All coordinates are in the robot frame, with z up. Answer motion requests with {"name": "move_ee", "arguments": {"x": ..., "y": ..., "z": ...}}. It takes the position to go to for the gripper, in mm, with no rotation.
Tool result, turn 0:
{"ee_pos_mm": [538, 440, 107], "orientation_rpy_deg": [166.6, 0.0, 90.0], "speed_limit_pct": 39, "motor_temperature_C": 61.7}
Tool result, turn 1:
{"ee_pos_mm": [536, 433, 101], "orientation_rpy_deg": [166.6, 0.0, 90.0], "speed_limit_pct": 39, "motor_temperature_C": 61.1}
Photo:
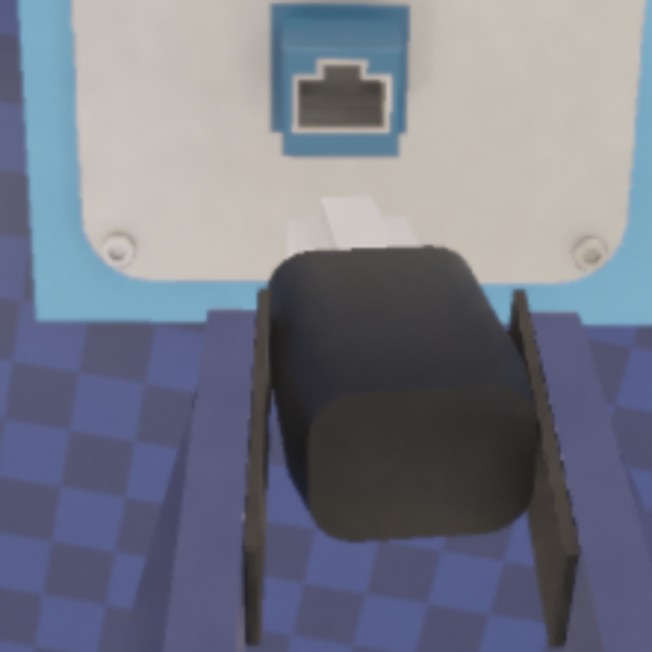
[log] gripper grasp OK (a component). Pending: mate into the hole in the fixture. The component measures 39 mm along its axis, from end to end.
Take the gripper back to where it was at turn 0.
{"name": "move_ee", "arguments": {"x": 538, "y": 440, "z": 107}}

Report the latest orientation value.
[166.6, 0.0, 90.0]
